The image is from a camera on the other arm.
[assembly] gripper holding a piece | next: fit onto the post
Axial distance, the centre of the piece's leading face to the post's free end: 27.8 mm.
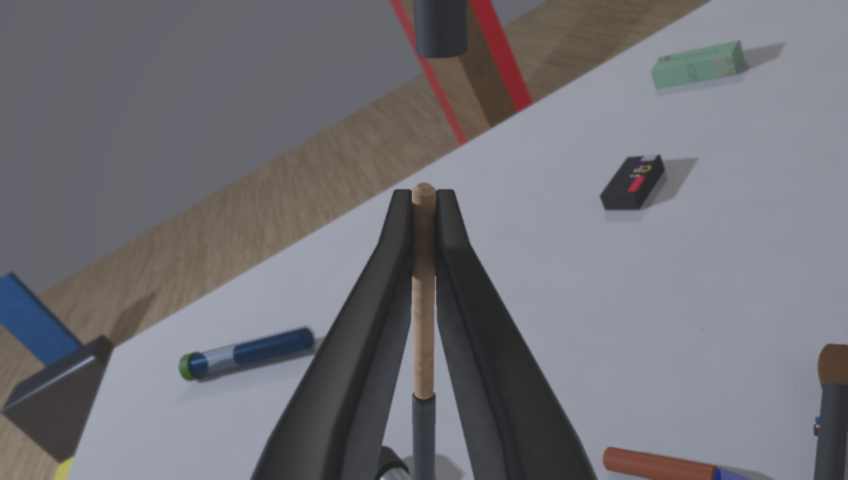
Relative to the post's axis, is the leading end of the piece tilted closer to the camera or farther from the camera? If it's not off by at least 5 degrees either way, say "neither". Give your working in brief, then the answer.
If it were straight, the piece would be seen about 74° from end-on
It's seen about 77° from end-on
Its tail end leans 77 - 74 = 3° farther from the camera, so its leading end points closer to the camera
Answer: neither
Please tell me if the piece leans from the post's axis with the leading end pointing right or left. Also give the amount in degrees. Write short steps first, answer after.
Leading end at [442, 52]
10 mm back along its center line: [440, 4]
If it were straight, that would be at [442, 5]
The difference has a component of 2.8 px left
At about 4.69 px/mm, that's 2.8 / 4.69 = 0.6 mm
Its tail end leans asin(0.6 / 10) = 3° that way, so its leading end points right
Answer: 3 degrees right
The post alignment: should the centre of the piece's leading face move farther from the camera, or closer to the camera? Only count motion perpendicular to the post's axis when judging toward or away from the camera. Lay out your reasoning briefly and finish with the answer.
Leading end at [442, 52], post at [424, 185]
Gap along the axis ≈ 27.8 mm
Pushed straight on, it lands at [440, 166]
Its miss has a component of 19.2 px farther from the camera
Scale that way ≈ 1.88 px/mm
Offset = 19.2 / 1.88 = 10.2 mm
Answer: Closer
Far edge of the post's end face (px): [424, 182]
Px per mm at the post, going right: 4.3
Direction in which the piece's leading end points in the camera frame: [0.06, 0.87, 0.49]
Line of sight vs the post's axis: 63 degrees
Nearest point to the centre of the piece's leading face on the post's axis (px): [424, 66]
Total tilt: 5 degrees
